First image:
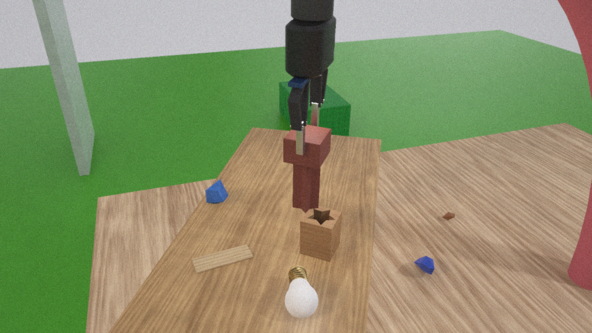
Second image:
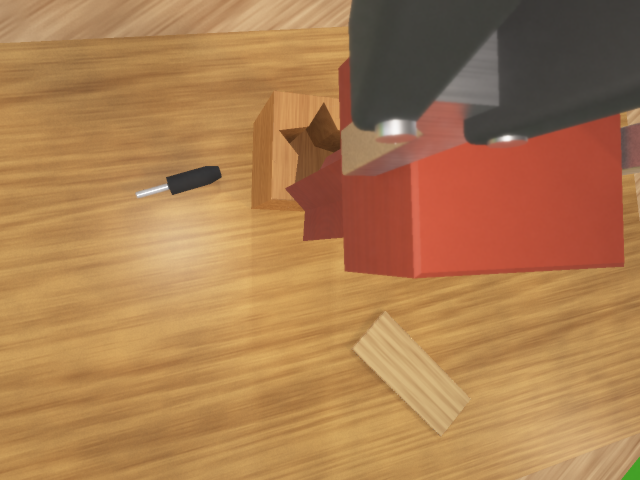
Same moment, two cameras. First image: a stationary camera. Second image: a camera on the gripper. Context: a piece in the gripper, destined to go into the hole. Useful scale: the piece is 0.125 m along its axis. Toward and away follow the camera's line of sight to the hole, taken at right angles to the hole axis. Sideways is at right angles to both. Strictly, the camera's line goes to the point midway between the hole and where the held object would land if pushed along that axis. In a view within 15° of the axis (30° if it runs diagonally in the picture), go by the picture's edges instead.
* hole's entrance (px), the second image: [322, 149]
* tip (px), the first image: [305, 205]
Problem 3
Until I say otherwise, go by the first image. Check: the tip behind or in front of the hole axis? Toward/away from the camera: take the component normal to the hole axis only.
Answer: behind
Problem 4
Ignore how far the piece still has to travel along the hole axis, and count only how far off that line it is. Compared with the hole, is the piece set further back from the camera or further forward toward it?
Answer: Further back
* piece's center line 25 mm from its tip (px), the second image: [347, 197]
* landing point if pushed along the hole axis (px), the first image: [305, 211]
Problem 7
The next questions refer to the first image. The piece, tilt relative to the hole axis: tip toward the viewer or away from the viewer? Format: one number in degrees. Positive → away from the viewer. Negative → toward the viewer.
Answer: 2
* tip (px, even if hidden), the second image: [326, 203]
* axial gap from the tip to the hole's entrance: 11.4 mm
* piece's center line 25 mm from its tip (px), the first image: [305, 192]
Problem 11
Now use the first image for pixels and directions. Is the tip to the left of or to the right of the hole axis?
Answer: left
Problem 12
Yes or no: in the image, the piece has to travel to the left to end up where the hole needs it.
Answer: No
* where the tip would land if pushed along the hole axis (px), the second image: [319, 205]
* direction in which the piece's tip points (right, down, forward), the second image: [-0.31, 0.01, 0.95]
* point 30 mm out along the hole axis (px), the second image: [343, 135]
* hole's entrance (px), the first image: [321, 216]
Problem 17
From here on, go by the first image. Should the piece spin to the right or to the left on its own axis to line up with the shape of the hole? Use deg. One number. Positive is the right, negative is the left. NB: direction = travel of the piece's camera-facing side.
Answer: -3
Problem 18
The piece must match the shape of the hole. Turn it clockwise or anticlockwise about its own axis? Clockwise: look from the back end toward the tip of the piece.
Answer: clockwise
